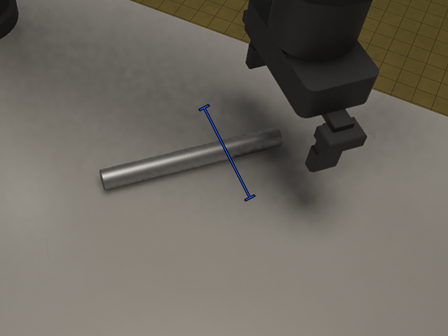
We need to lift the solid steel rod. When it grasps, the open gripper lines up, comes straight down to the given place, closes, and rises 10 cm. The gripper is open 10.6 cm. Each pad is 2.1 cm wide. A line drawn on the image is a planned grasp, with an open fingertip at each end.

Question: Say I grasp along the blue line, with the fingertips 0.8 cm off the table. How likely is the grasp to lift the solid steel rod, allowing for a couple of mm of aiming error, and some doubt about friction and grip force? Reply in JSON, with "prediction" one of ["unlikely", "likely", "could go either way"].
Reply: {"prediction": "likely"}
